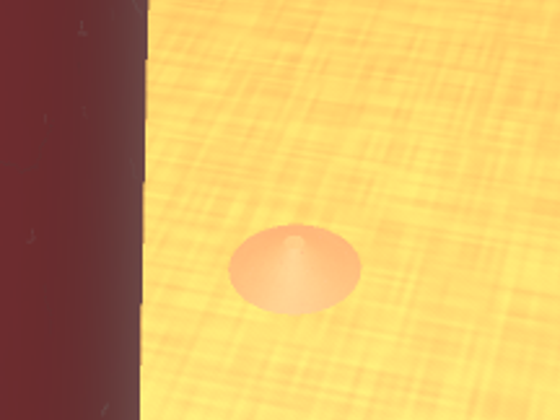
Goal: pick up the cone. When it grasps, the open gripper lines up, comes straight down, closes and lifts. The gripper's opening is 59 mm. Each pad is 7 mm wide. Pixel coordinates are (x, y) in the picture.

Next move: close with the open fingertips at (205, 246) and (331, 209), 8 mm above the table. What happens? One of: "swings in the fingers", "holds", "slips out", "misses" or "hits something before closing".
misses
